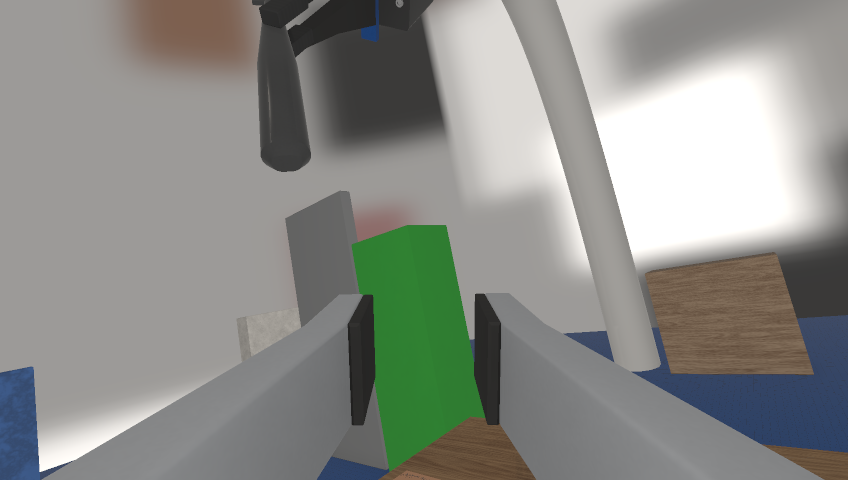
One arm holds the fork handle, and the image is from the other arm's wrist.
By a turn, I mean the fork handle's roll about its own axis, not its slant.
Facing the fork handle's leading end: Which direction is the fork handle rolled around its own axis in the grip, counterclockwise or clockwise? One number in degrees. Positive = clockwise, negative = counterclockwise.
6
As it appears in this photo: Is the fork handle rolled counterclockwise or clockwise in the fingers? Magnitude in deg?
6° clockwise
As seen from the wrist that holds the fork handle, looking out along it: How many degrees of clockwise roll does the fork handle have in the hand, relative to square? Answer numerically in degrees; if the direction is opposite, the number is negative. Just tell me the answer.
-6
